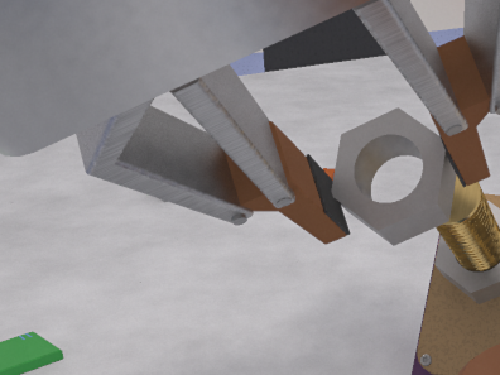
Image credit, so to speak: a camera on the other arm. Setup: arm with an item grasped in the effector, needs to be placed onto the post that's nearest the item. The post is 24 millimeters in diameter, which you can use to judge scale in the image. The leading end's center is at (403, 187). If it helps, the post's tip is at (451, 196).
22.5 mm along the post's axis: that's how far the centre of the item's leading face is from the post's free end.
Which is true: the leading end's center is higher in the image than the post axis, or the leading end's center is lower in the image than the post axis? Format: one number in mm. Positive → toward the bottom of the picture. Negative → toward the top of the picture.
4
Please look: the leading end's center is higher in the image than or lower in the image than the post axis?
lower
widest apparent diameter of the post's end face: 56 px
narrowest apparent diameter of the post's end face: 51 px
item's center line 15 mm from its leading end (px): (392, 173)
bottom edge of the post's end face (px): (451, 222)
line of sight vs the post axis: 25°
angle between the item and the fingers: 2°
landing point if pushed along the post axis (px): (418, 209)
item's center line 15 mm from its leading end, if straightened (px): (391, 171)
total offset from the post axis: 14 mm
